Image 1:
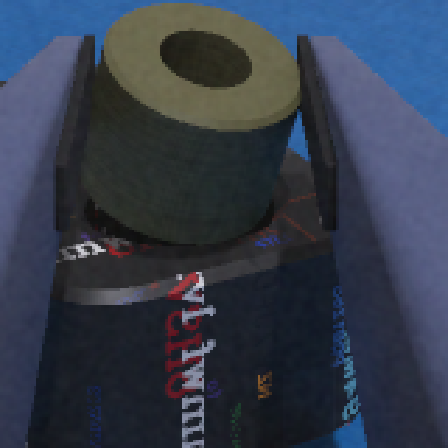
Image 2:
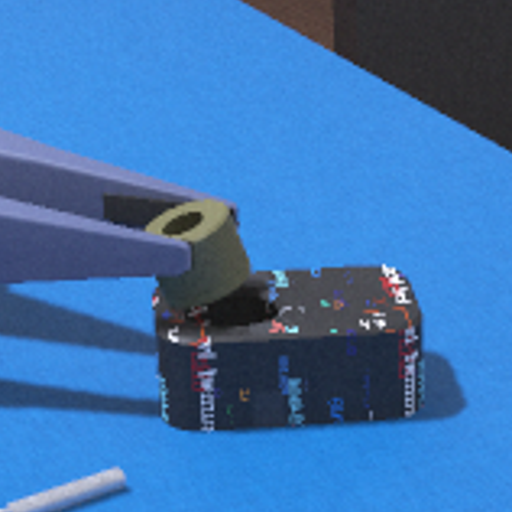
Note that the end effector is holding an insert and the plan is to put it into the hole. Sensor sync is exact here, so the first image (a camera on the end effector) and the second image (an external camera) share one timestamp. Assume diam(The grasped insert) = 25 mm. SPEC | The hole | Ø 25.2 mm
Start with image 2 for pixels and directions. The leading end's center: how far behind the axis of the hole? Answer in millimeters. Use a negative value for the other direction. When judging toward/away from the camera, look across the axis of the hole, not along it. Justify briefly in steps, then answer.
Image 2: leading end at (208, 281), hole at (231, 305)
Image 1: leading end at (174, 173), hole at (179, 193)
Let g be the gap along the axis, d the offset away from image 2's camera, and s the offset to the right in image 2
s ≈ -5.8 mm
In image 2 it looks 6.7 mm out along the axis: 0.93 g + 0.37 d = 6.7
In image 1 it looks -0.7 mm across the axis (right is positive): -0.91 d - 0.41 s = -0.7
Solving: g = 5.9 mm, d = 3.4 mm
Answer: 3.4
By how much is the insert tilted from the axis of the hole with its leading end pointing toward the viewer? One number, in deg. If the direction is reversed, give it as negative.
-6
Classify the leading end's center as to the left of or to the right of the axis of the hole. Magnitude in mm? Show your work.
Leading end at (208, 281), hole at (231, 305)
Gap along the axis ≈ 5.9 mm
Pushed straight in, it lands at (209, 302)
Its miss has a component of 21.7 px to the left
Scale that way ≈ 3.74 px/mm
Offset = 21.7 / 3.74 = 5.8 mm
Answer: Left, 5.8 mm
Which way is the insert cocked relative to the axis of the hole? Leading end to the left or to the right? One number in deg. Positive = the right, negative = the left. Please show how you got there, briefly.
Leading end at (208, 281)
10 mm back along its center line: (194, 249)
If it were straight, that would be at (206, 245)
The difference has a component of 12.1 px to the left
At about 3.8 px/mm, that's 12.1 / 3.8 = 3.2 mm
Its upper end leans asin(3.2 / 10) = 19° that way, so its leading end points to the right
Answer: 19
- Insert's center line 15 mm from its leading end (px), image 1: (200, 77)
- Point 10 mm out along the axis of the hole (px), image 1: (179, 121)
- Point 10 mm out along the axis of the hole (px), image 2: (229, 270)
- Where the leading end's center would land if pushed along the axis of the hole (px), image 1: (174, 216)
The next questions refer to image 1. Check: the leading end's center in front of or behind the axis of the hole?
In front
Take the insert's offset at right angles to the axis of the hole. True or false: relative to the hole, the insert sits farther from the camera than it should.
False
